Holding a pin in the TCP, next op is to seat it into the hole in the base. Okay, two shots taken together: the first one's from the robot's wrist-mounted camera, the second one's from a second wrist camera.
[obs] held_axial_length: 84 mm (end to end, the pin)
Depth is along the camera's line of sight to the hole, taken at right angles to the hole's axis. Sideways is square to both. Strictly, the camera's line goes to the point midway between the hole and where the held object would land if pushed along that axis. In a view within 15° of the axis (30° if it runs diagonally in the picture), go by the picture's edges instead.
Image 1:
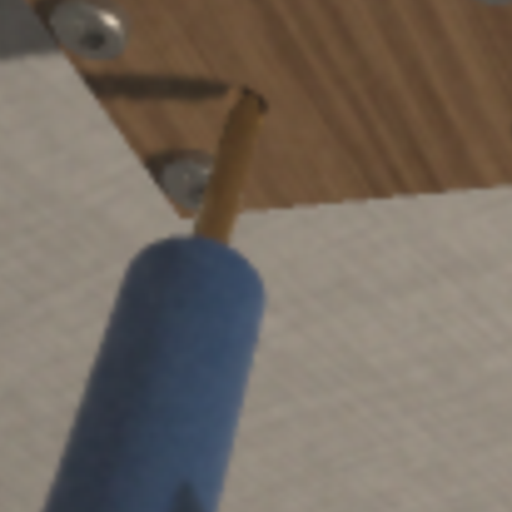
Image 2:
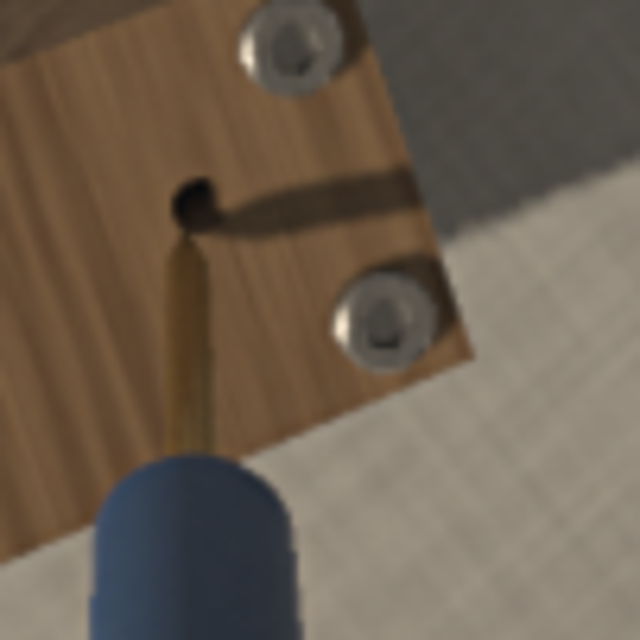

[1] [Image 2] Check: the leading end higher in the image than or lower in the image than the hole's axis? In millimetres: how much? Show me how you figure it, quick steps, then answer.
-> Leading end at (185, 233), hole at (198, 206)
Gap along the axis ≈ 0.2 mm
Pushed straight in, it lands at (184, 232)
Its miss has a component of 25.0 px down in the image
Scale that way ≈ 15.01 px/mm
Offset = 25.0 / 15.01 = 1.7 mm
=> 1.7 mm lower

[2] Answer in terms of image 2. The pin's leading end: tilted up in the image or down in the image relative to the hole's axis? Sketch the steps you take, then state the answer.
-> Leading end at (185, 233)
30 mm back along its center line: (193, 523)
If it were straight, that would be at (316, 370)
The difference has a component of 155.3 px down in the image
At about 18.58 px/mm, that's 155.3 / 18.58 = 8.4 mm
Its tail end leans asin(8.4 / 30) = 16° that way, so its leading end points up in the image
=> Up

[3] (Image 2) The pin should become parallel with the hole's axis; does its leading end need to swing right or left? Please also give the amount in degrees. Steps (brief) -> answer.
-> Leading end at (185, 233)
30 mm back along its center line: (193, 523)
If it were straight, that would be at (316, 370)
The difference has a component of 114.1 px left
At about 18.1 px/mm, that's 114.1 / 18.1 = 6.3 mm
Its tail end leans asin(6.3 / 30) = 12° that way, so its leading end points right
=> 12 degrees left
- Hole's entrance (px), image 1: (246, 102)
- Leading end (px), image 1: (252, 92)
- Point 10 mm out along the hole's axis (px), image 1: (208, 184)
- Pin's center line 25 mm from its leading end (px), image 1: (207, 248)
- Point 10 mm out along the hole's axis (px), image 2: (236, 244)
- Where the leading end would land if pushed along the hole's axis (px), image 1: (253, 90)
